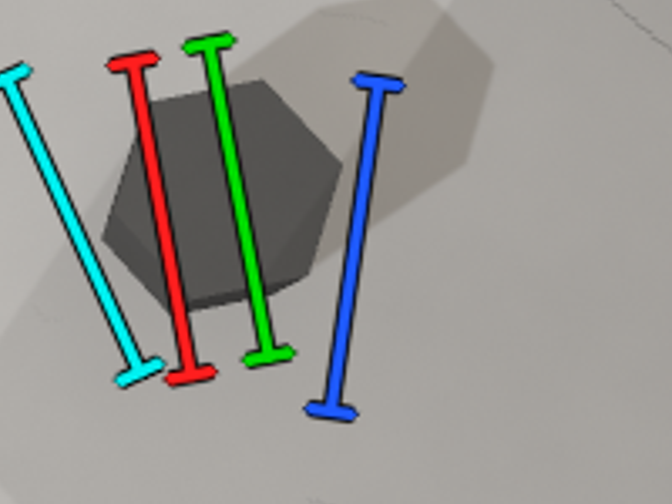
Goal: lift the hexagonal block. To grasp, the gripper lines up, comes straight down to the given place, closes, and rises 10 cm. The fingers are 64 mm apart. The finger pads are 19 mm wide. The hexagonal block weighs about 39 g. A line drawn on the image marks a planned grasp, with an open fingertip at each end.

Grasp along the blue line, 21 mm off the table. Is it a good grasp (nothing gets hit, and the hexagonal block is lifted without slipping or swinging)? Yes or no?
No
